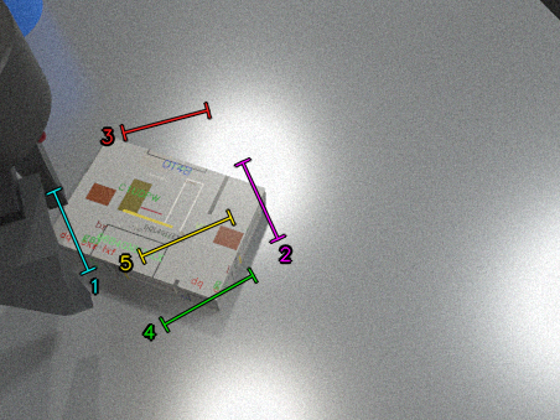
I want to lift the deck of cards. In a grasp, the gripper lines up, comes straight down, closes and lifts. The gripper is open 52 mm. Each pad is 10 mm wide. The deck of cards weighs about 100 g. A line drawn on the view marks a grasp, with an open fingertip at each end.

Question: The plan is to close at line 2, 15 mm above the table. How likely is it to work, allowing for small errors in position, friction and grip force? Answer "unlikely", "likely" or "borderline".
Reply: unlikely
